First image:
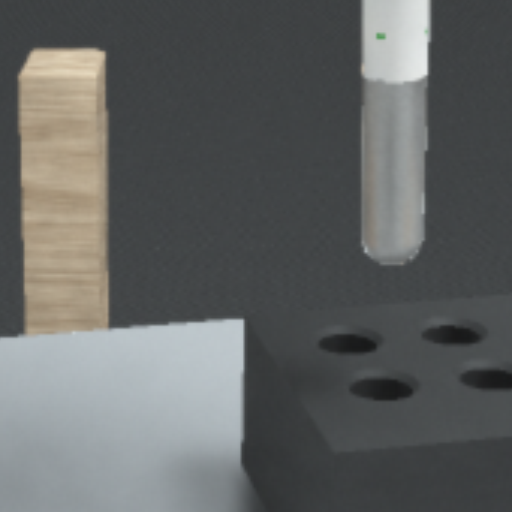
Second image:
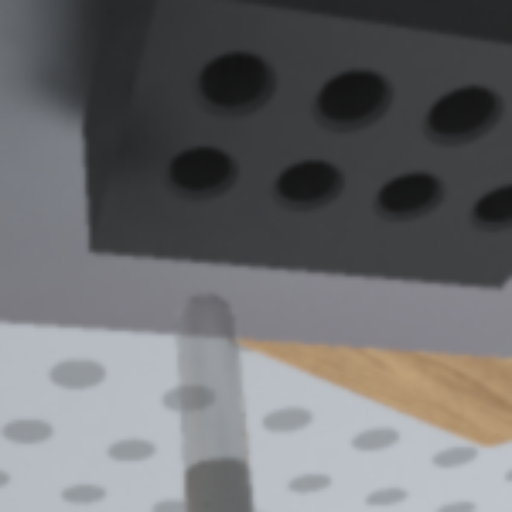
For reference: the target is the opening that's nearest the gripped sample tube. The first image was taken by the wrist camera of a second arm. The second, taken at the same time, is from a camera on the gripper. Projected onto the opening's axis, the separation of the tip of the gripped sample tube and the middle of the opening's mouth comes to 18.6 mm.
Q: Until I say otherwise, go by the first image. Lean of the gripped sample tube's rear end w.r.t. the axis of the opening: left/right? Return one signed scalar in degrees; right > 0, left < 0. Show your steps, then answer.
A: Tip at [391, 263]
30 mm back along its center line: [395, 36]
If it were straight, that would be at [404, 36]
The difference has a component of 8.6 px left
At about 8.16 px/mm, that's 8.6 / 8.16 = 1.1 mm
Its rear end leans asin(1.1 / 30) = 2° that way, so its tip points right
So: -2
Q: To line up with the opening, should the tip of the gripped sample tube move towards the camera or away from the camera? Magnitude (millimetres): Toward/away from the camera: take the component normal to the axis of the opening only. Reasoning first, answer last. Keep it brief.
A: The first image: tip at [391, 263], opening at [381, 384]
The second image: tip at [204, 300], opening at [200, 174]
Let g be the gap along the axis, d the offset away from the first image's camera, and s the offset to the right in the first image
s ≈ 0.5 mm
In the first image it looks 15.8 mm out along the axis: 0.91 g + 0.41 d = 15.8
In the second image it looks 15.7 mm out along the axis: 0.75 g - 0.51 d + 0.42 s = 15.7
Solving: g = 18.7 mm, d = -2.9 mm
So: away, 2.9 mm
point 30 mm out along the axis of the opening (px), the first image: [392, 172]
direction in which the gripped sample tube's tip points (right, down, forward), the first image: [0.04, 0.91, 0.40]
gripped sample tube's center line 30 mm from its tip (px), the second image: [219, 508]
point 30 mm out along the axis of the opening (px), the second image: [222, 363]
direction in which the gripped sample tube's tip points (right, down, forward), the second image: [-0.05, -0.91, 0.41]
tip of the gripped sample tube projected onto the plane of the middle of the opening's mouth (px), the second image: [191, 188]
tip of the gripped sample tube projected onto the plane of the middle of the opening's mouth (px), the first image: [384, 393]
